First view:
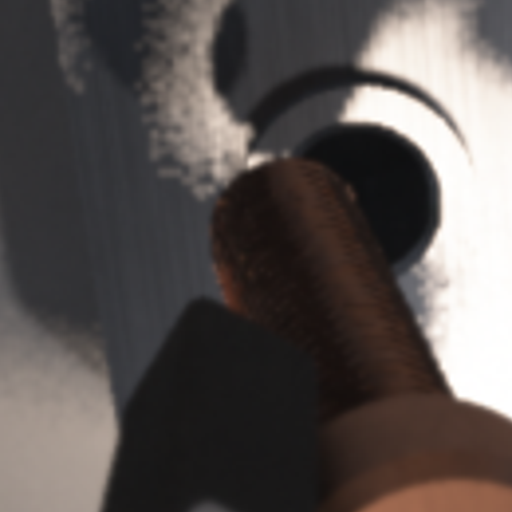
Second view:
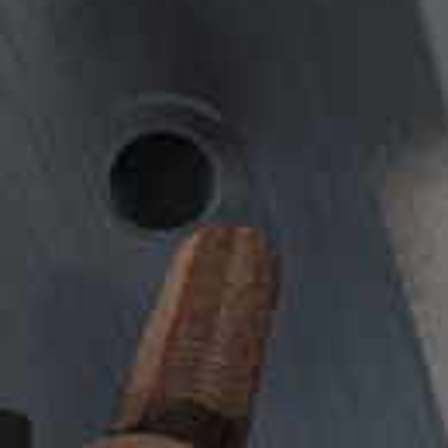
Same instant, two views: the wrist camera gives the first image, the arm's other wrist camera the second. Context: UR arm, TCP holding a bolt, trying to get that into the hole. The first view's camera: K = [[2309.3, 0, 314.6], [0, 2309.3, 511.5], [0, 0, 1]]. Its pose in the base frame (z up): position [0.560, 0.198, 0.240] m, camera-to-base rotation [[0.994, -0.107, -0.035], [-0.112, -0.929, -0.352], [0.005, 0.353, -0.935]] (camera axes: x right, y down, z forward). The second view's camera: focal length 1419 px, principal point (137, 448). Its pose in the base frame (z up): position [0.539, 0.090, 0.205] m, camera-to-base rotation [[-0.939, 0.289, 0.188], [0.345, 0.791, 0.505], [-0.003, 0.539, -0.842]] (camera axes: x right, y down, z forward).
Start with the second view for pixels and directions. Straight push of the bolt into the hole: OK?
No. Swing the bolt's rear end 9° right and 4° to the far side, pivoting on its leading end. Move the bolt 6.7 mm left and 2.1 mm to the near side. Then guide it straight in.
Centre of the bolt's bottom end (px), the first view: (283, 228)
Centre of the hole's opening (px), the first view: (358, 205)
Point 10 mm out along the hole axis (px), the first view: (361, 233)
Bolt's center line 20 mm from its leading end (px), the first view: (322, 322)
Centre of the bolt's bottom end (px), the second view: (227, 271)
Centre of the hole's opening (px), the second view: (162, 185)
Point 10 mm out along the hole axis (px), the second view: (163, 218)
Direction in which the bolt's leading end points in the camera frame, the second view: [0.17, -0.48, 0.86]
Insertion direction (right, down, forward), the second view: [0.00, -0.54, 0.84]
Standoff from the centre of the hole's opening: 20.7 mm
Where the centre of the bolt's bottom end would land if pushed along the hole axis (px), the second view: (218, 196)
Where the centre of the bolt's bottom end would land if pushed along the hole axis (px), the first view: (285, 170)
